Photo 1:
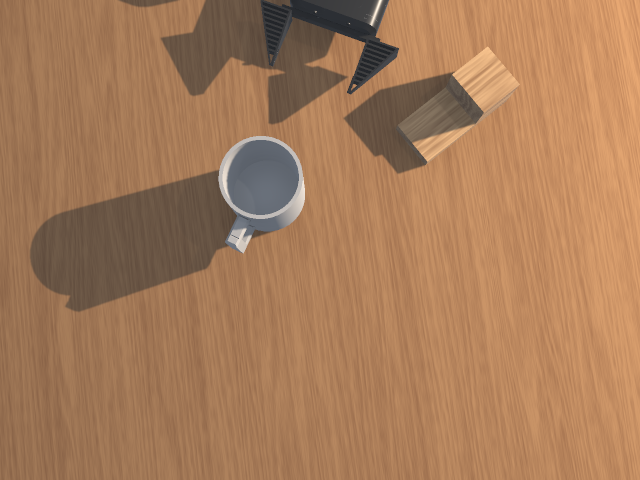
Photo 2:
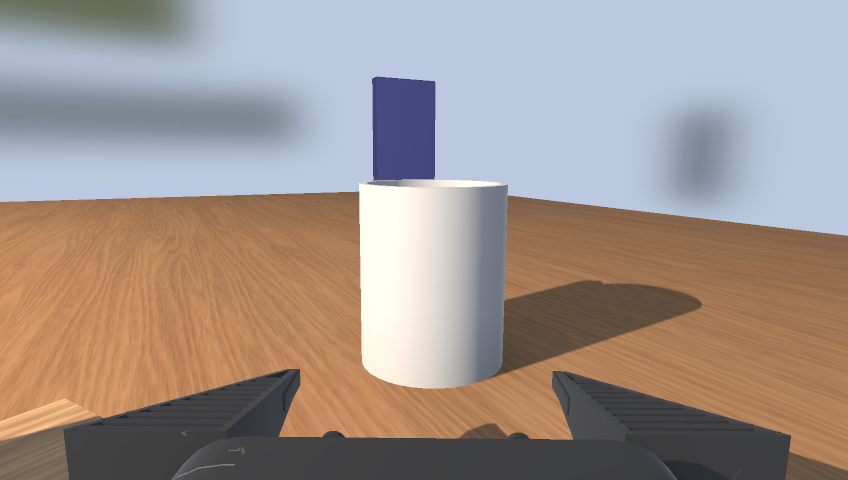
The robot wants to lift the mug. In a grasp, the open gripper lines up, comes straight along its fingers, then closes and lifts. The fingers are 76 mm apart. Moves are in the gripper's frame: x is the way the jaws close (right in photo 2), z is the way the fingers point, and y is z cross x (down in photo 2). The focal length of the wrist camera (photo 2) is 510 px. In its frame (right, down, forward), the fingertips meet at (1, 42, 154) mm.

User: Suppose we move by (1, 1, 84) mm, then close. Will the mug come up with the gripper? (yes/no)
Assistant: no

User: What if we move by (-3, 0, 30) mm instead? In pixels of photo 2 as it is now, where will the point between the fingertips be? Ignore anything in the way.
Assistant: (418, 341)

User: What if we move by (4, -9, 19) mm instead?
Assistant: (437, 328)

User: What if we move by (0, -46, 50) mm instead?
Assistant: (427, 209)

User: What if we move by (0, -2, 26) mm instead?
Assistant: (426, 341)
